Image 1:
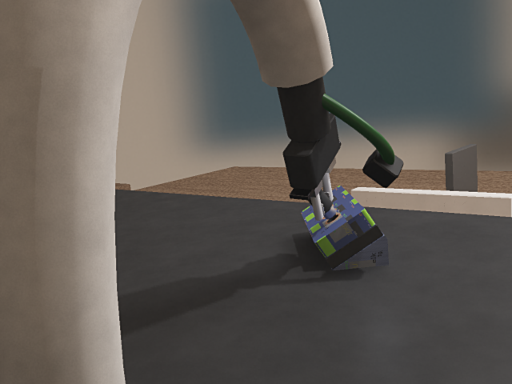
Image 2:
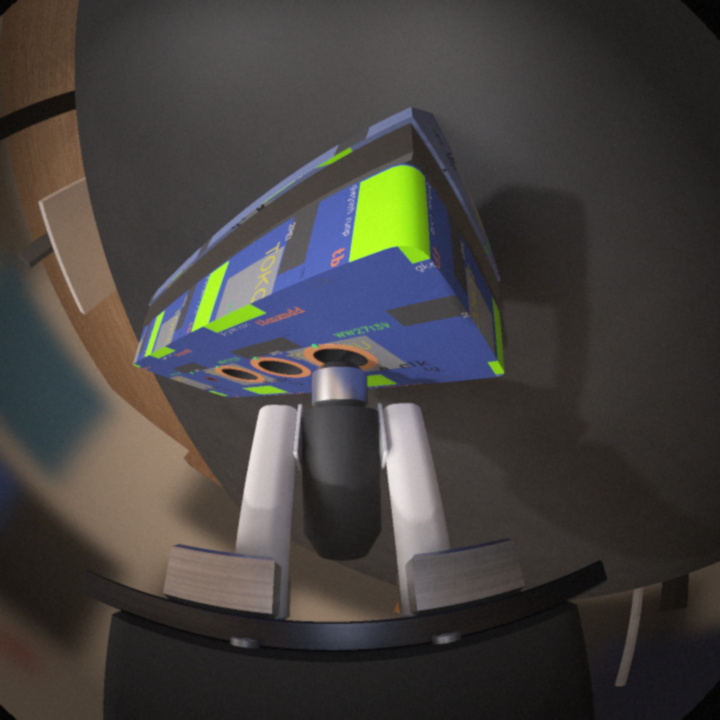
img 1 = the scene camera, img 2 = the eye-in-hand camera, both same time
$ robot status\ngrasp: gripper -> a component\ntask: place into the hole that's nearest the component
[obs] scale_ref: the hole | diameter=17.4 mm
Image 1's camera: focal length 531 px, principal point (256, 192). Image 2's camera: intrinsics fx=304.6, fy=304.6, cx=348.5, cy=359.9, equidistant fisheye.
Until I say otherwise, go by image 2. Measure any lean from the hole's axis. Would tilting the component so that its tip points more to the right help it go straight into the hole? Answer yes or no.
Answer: yes
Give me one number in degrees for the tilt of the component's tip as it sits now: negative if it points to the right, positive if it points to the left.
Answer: +7°
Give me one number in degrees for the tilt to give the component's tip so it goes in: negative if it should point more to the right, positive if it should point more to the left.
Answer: -7°
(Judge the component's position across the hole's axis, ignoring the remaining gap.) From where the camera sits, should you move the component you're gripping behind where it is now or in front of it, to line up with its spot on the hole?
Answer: Behind
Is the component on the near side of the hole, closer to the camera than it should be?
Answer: Yes
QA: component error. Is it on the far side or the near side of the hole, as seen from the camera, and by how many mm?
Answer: Near side, 1.7 mm
